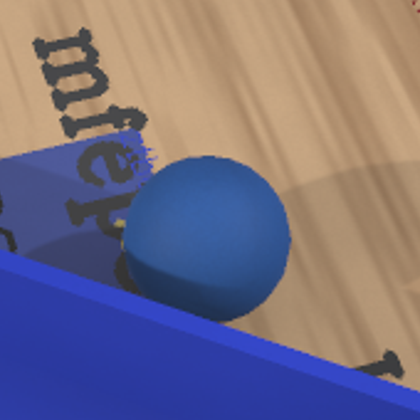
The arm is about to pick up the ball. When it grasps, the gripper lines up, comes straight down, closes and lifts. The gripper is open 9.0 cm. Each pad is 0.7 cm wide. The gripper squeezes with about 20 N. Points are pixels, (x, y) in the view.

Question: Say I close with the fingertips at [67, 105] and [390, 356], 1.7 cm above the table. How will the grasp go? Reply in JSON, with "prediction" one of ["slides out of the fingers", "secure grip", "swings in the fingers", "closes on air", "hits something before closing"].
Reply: {"prediction": "secure grip"}
